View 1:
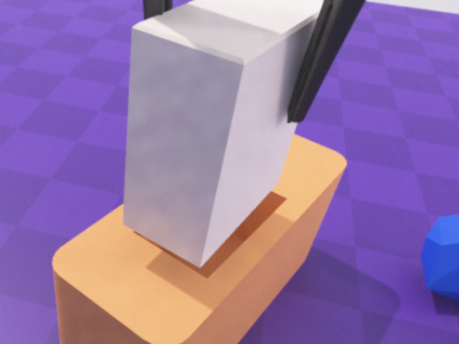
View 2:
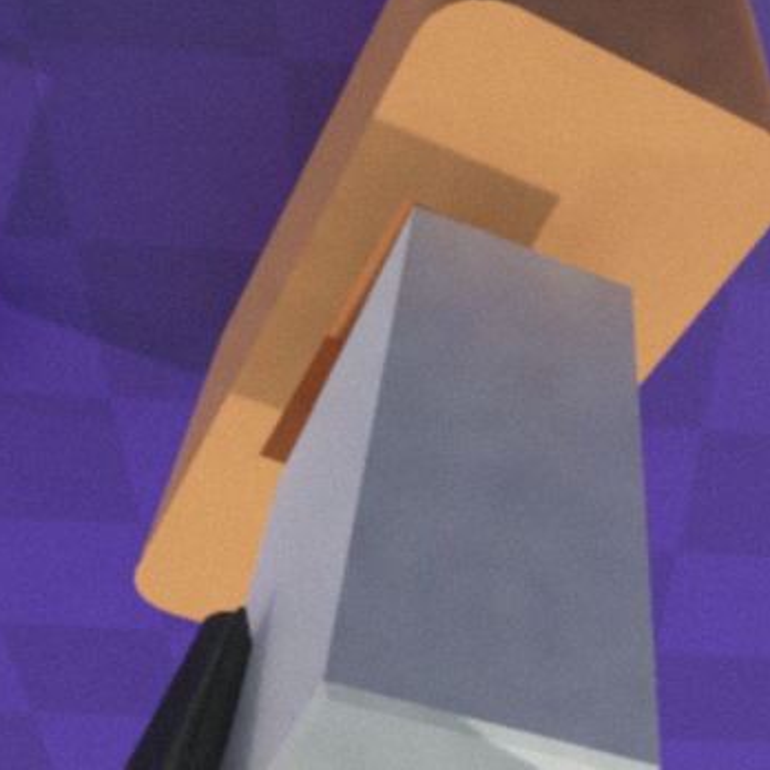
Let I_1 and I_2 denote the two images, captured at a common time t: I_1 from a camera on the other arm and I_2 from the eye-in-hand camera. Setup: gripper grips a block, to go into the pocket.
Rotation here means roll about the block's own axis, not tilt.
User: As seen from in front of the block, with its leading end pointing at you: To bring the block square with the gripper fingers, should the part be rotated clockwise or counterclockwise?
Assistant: clockwise

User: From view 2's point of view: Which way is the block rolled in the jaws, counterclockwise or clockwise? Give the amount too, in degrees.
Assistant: clockwise, 26 degrees
